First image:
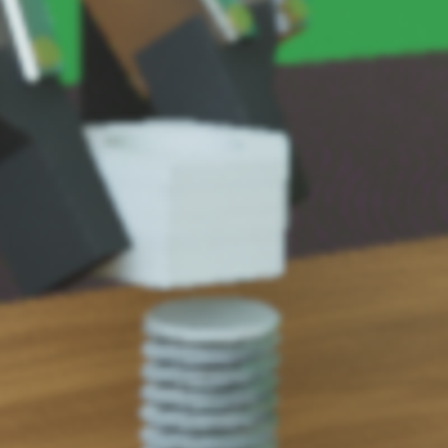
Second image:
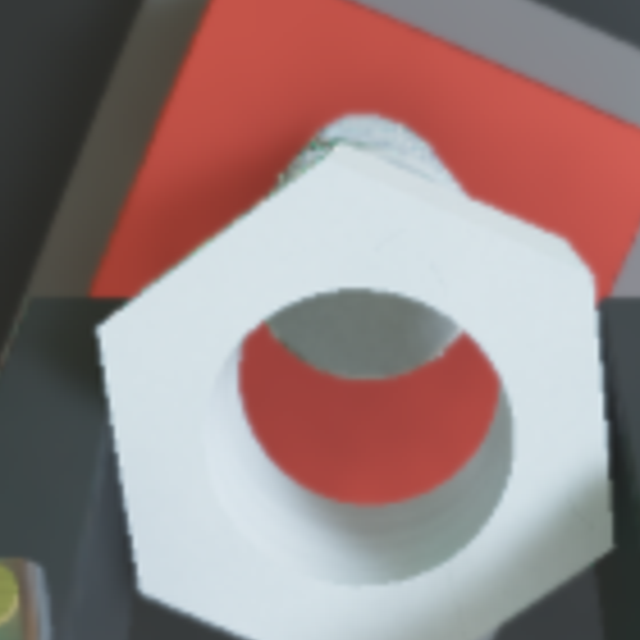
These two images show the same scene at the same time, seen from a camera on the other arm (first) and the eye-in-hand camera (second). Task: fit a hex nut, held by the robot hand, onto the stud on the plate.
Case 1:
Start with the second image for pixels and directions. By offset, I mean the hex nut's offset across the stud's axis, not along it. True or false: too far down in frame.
True
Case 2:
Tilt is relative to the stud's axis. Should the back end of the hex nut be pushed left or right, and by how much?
Right, 2°
